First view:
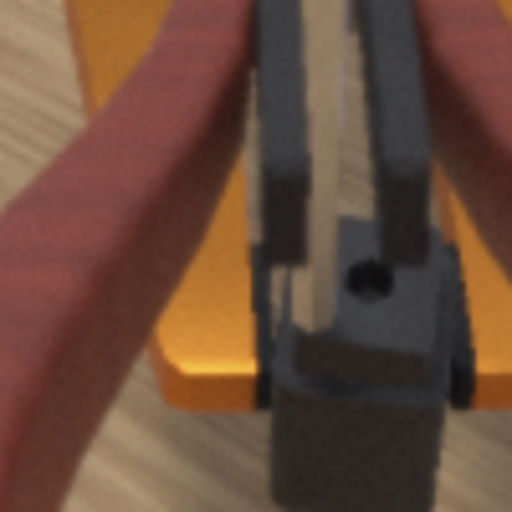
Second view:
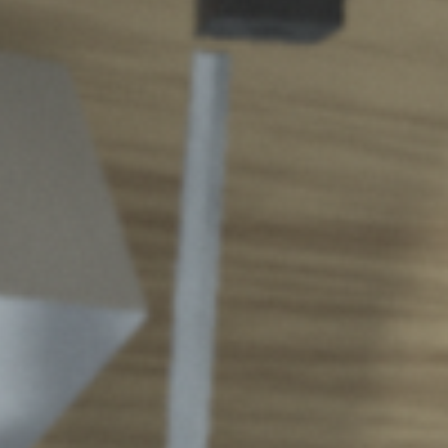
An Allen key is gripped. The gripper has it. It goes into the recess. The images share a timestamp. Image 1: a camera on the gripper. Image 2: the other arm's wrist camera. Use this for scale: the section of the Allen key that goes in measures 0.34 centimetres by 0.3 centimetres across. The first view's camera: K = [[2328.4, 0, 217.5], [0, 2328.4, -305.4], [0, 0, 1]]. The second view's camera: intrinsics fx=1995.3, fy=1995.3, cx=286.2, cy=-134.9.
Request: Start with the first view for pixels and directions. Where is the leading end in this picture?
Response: (313, 313)

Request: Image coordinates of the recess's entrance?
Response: (369, 280)

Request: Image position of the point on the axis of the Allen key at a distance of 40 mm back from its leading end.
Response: (319, 35)

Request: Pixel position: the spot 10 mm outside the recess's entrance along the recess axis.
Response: (375, 203)

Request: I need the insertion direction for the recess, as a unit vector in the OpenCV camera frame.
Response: [0.00, 0.73, 0.68]

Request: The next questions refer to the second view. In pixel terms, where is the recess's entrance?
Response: (267, 32)

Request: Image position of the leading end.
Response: (211, 50)

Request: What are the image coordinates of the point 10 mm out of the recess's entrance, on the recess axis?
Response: (263, 158)

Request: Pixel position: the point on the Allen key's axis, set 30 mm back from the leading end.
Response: (187, 427)

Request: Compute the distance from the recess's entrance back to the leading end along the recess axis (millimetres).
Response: 1.2 mm

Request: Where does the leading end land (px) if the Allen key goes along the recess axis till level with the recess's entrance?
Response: (212, 36)

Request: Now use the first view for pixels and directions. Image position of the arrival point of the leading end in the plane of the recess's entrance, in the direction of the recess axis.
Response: (313, 322)

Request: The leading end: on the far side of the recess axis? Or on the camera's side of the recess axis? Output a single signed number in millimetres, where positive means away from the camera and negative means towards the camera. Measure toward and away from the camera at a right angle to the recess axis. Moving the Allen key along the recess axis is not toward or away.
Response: -3.9

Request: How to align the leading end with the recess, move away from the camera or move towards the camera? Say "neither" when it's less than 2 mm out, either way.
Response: Away

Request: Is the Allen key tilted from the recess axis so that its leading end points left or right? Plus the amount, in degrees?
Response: Right, 1 deg

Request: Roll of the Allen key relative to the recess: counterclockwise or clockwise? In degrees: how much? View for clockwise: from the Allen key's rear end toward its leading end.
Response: Unclear from this view: probably between 5 deg clockwise and 26 deg counterclockwise. A closer look or another angle would help.

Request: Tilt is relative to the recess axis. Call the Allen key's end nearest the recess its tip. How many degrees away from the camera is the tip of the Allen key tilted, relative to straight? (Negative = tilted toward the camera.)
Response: 8°

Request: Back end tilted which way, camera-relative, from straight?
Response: Toward the camera.
